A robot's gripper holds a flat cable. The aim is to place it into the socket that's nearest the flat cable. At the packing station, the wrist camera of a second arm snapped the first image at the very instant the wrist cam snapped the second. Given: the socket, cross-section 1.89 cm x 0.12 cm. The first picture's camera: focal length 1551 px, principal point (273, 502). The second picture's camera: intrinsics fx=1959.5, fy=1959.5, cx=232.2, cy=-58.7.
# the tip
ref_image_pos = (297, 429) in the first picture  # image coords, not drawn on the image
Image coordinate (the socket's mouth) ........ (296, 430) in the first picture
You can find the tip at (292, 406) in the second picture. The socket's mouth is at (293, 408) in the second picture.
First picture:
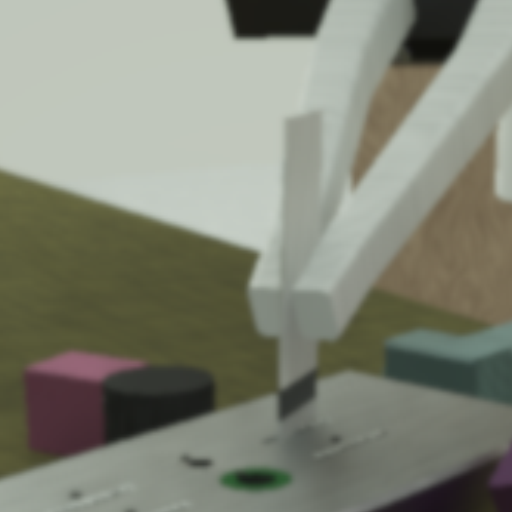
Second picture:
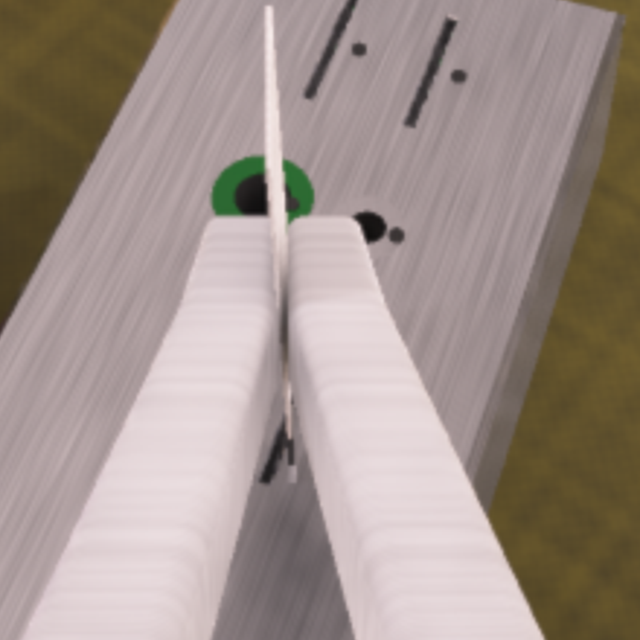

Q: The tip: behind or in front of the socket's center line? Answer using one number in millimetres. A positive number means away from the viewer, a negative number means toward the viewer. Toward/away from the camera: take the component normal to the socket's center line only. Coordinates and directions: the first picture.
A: -0.1

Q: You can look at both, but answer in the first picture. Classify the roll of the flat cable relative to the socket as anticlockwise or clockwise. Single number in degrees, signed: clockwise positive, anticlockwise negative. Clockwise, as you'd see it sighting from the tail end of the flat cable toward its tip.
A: -20

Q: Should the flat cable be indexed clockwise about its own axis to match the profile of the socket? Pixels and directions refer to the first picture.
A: yes

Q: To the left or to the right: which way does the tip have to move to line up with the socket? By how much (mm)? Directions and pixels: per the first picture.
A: 0.1 mm left

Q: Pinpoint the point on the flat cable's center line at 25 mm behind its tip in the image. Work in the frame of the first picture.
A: (300, 299)

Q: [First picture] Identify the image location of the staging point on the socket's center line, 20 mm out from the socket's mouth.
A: (296, 327)

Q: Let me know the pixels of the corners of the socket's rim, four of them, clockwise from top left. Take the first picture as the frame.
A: (260, 441), (326, 418), (331, 419), (265, 442)

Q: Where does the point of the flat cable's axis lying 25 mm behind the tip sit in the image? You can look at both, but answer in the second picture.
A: (283, 285)

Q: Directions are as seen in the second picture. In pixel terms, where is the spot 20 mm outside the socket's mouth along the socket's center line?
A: (291, 311)

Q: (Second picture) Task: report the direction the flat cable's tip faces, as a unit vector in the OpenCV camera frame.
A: [0.06, 0.67, 0.74]

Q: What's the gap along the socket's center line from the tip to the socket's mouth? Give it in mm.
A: 0.3 mm

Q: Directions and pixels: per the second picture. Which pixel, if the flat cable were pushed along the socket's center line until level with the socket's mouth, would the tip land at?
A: (293, 408)

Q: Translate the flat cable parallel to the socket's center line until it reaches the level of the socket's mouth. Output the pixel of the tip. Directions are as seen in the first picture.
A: (297, 430)
